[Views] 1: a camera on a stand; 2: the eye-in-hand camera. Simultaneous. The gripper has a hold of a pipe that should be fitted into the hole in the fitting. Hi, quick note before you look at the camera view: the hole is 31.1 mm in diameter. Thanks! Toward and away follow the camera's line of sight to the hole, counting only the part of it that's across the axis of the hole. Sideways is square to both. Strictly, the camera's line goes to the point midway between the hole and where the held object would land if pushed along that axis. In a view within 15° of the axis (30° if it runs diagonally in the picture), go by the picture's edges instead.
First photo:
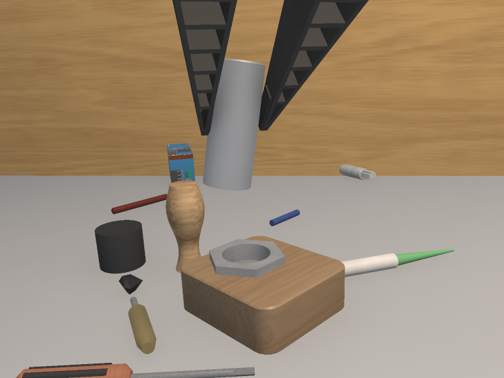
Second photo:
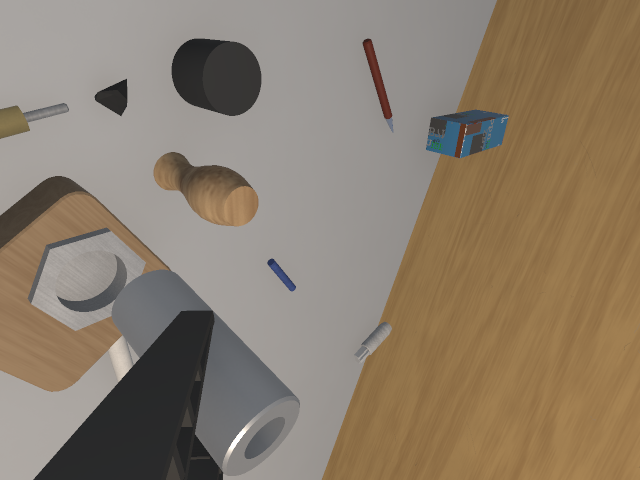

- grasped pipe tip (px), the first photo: (226, 184)
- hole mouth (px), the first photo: (246, 253)
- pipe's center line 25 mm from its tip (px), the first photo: (231, 144)
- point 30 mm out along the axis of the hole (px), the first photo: (244, 208)
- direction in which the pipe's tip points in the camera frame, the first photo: [-0.12, 0.97, 0.22]
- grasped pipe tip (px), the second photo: (149, 301)
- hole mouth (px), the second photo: (93, 281)
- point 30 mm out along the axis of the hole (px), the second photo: (119, 310)
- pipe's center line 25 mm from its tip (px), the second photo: (182, 339)
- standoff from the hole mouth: 44 mm
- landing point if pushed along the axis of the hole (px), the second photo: (106, 260)
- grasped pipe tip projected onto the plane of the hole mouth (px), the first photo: (230, 250)

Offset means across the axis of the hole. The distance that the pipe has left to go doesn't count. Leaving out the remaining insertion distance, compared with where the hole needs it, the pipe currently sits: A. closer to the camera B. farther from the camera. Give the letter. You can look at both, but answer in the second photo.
A

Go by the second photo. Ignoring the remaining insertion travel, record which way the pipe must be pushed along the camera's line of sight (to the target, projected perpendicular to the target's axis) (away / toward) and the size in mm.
Away, 5 mm

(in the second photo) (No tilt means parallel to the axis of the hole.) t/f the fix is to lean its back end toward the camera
true
